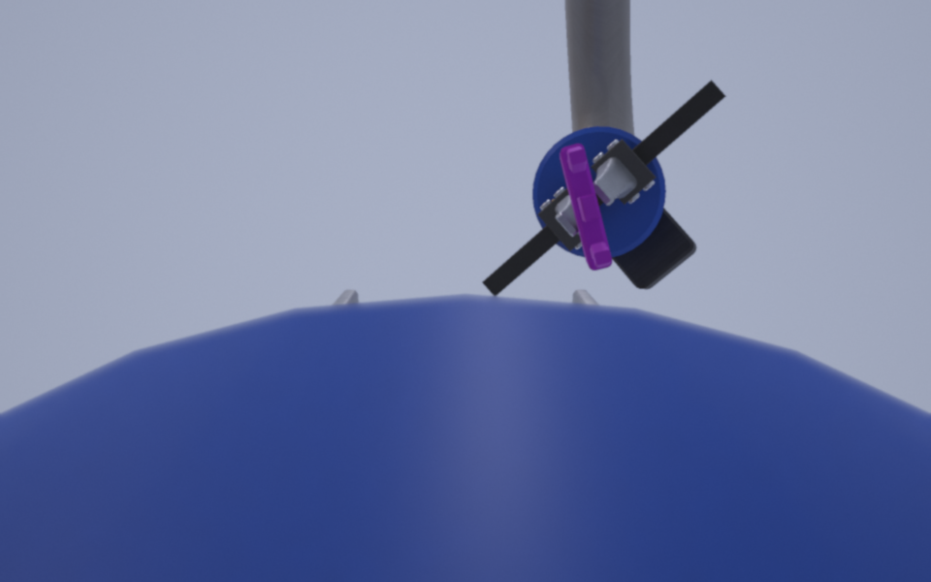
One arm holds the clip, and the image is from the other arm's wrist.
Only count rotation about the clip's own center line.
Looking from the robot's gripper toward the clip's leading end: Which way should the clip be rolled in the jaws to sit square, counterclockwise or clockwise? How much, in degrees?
27° clockwise
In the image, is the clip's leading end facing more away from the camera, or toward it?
Toward
